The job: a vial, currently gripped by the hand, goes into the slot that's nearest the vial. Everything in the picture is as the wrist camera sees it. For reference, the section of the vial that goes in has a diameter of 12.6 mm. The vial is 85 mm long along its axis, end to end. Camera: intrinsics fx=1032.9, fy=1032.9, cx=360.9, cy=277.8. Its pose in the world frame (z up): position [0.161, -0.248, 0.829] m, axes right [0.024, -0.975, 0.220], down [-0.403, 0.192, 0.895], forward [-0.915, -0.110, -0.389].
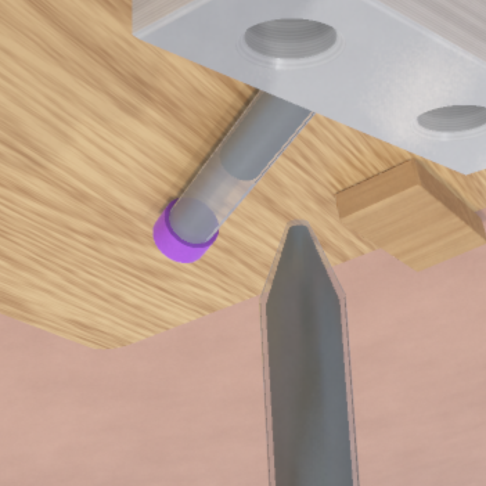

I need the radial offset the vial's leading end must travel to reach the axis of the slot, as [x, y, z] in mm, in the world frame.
[9.9, 0.3, 1.6]

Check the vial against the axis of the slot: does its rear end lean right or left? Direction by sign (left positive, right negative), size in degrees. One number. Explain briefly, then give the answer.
Tip at [297, 222]
30 mm back along its center line: [310, 428]
If it were straight, that would be at [304, 428]
The difference has a component of 6.7 px right
At about 7.18 px/mm, that's 6.7 / 7.18 = 0.9 mm
Its rear end leans asin(0.9 / 30) = 2° that way, so its tip points left
Answer: -2

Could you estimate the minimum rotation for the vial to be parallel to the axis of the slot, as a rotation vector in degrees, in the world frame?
[-2, 2, -1]

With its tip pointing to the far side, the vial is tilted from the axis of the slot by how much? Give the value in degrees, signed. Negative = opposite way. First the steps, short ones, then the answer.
If it were straight, the vial would be seen about 72° from end-on
It's seen about 74° from end-on
Its rear end leans 74 - 72 = 2° to the far side, so its tip points to the near side
Answer: -2

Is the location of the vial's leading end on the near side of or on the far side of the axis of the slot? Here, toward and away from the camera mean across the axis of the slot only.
far side

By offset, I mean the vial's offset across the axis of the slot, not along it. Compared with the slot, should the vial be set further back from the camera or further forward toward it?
Further forward

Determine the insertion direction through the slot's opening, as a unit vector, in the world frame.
[0.16, -0.17, -0.97]
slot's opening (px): [290, 45]
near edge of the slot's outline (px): [290, 23]
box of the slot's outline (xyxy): [244, 23, 337, 66]
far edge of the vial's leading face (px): [297, 225]
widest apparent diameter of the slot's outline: 92 px
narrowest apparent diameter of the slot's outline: 43 px
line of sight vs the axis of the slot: 63°
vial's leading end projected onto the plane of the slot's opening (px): [293, 76]
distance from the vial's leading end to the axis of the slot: 10.0 mm
